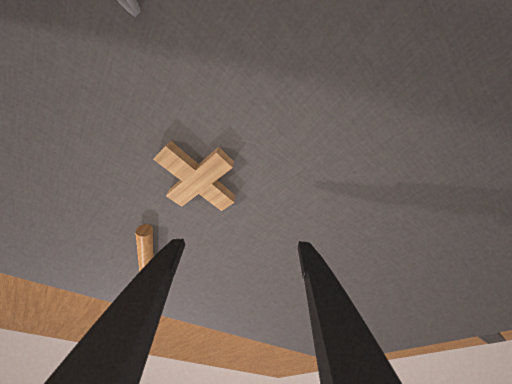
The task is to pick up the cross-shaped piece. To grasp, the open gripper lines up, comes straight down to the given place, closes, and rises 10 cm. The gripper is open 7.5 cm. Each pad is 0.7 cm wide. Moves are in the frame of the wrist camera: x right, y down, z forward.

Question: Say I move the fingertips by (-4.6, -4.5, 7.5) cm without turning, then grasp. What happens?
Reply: It's held firmly, and lifts cleanly.

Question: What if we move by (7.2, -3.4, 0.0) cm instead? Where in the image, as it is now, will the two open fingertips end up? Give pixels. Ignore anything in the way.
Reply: (293, 190) and (406, 192)

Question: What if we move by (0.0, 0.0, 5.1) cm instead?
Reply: (204, 227) and (286, 229)

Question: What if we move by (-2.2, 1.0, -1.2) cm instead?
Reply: (141, 263) and (266, 266)

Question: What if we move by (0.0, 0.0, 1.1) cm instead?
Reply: (190, 237) and (294, 239)

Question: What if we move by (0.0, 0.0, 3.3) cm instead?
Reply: (199, 231) and (289, 233)

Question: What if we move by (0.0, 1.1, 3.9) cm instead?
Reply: (201, 242) and (288, 244)

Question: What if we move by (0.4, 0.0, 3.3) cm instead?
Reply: (203, 231) and (293, 233)

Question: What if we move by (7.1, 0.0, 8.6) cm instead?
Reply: (277, 221) and (345, 223)
